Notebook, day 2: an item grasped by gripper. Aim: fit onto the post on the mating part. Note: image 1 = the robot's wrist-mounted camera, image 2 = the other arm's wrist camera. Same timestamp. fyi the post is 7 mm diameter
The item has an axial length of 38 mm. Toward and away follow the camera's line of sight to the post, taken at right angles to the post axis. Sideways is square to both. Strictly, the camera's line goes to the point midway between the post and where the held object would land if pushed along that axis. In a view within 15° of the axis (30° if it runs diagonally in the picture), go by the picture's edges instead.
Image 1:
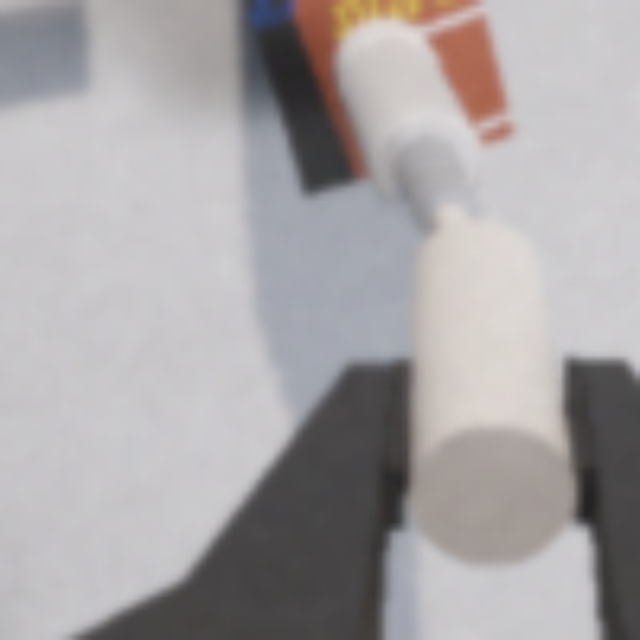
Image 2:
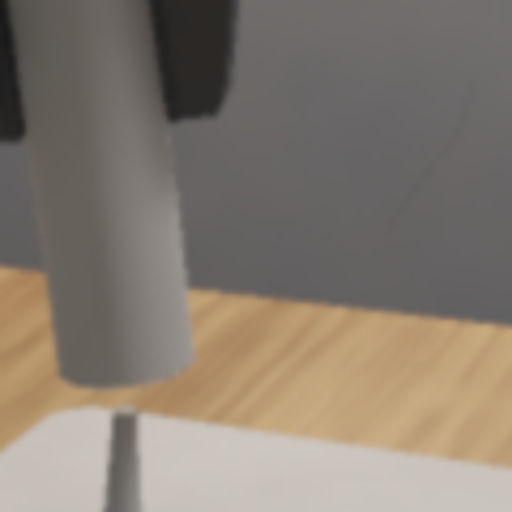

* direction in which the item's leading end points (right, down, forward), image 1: [-0.05, -0.45, 0.89]
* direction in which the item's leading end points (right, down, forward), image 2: [0.14, 0.94, 0.32]
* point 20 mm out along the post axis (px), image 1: (510,357)
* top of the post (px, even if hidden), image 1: (468,262)
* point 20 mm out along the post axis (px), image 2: (130,176)
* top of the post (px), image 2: (125,409)
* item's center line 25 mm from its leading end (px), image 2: (90,71)
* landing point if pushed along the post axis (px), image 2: (125,409)
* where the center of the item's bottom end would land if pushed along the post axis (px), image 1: (469,262)
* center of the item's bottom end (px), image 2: (126,368)
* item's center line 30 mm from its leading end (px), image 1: (489,443)

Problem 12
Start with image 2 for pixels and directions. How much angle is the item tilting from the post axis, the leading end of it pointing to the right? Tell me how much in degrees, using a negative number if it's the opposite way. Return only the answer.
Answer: 8

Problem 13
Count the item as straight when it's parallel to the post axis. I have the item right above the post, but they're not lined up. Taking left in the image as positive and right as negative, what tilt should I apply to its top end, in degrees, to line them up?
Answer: -8°
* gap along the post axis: 3.6 mm

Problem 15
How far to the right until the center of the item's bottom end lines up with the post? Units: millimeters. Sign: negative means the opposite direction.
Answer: 0.0
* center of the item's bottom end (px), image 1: (476,278)

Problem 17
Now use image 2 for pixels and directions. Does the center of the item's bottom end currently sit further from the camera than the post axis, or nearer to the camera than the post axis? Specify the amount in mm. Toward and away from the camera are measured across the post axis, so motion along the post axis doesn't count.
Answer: nearer, 0.1 mm
